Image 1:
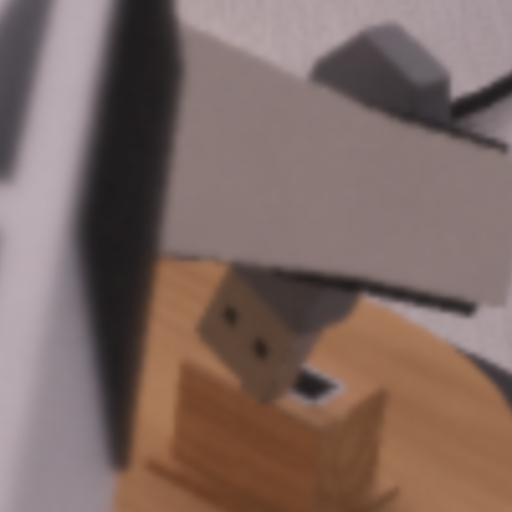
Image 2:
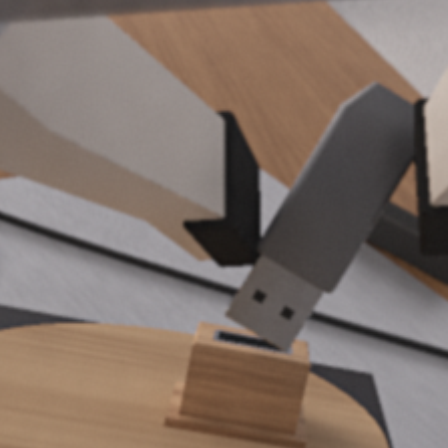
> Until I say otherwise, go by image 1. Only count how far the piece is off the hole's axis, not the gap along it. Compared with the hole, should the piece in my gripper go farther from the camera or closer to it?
It should go farther from the camera.
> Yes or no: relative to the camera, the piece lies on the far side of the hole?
No
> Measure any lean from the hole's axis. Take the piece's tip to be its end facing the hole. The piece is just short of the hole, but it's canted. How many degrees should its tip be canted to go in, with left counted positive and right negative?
-18°
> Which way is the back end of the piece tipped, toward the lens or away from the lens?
Toward the lens
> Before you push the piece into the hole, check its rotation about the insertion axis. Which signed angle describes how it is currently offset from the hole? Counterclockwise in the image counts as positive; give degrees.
-6°
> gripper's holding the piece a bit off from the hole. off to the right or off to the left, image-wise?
to the left
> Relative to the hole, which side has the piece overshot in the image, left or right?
Left
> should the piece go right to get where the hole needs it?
yes
